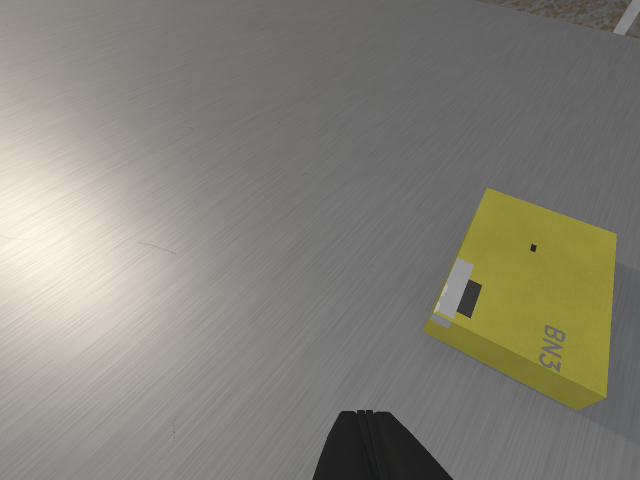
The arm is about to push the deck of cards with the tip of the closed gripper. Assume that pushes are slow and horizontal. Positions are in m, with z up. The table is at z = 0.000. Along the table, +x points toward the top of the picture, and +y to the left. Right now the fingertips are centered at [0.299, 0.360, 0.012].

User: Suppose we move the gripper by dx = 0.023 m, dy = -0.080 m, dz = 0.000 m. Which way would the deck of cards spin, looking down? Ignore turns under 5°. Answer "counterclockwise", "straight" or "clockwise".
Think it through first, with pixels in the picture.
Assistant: The push goes from [364, 431] to [576, 363].
In the picture, it goes mostly right.
The center of mass is at [524, 280]. Projected to the push's height, it's at [528, 275].
The push's line passes below the center of mass.
Pushing right, below the center of mass, turns it counterclockwise.
Answer: counterclockwise

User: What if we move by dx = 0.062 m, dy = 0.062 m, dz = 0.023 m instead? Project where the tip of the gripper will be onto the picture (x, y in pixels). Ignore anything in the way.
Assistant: [195, 236]

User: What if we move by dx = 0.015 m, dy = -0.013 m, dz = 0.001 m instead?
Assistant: [398, 382]

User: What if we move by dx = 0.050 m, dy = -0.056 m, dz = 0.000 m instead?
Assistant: [488, 297]

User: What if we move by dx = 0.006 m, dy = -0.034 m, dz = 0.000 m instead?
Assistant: [463, 412]

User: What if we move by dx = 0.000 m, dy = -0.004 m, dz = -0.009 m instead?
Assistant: [372, 436]

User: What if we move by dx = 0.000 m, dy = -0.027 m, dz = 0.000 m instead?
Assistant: [448, 431]
